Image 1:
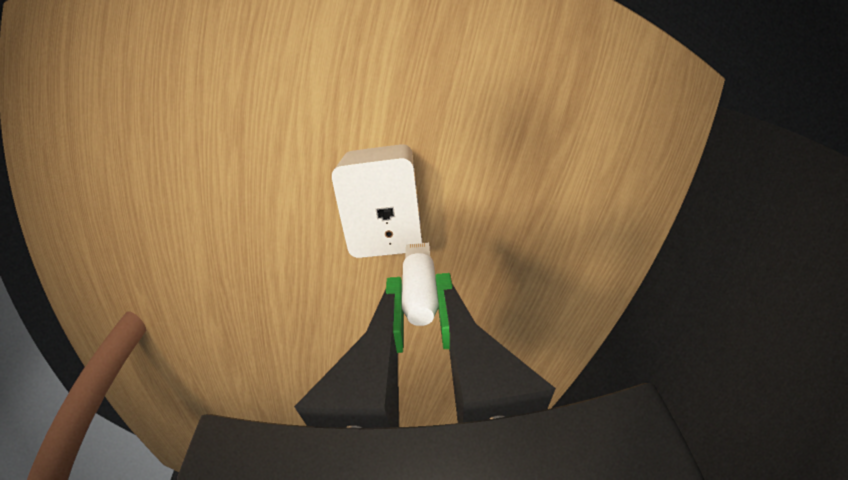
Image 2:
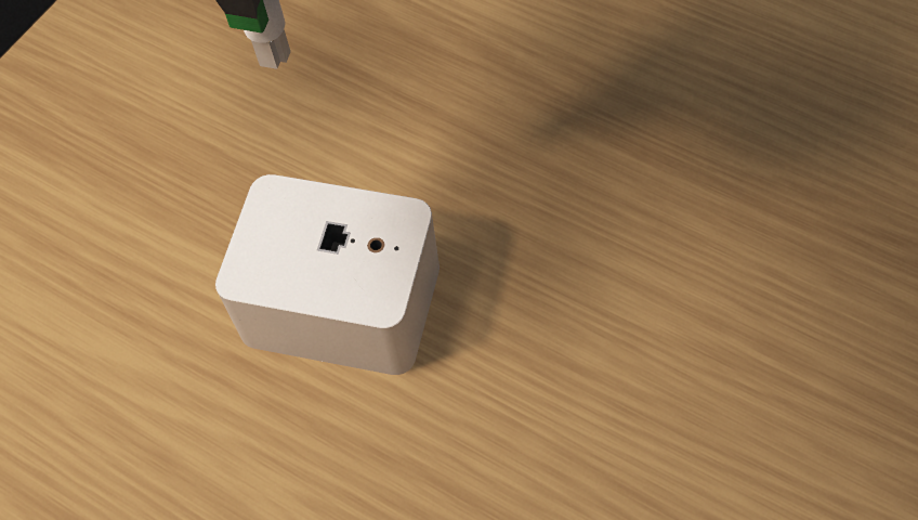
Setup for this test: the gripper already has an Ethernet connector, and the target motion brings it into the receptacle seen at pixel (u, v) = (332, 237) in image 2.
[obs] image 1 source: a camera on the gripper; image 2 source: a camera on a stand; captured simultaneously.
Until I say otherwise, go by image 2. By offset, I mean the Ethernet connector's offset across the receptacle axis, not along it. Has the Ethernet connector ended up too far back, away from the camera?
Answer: Yes
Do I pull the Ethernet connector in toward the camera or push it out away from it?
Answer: Pull it in toward the camera, 28.4 mm.
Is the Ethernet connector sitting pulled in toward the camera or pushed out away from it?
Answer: Pushed out away from the camera, 28.4 mm.
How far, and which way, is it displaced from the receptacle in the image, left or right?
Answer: 1.3 mm left
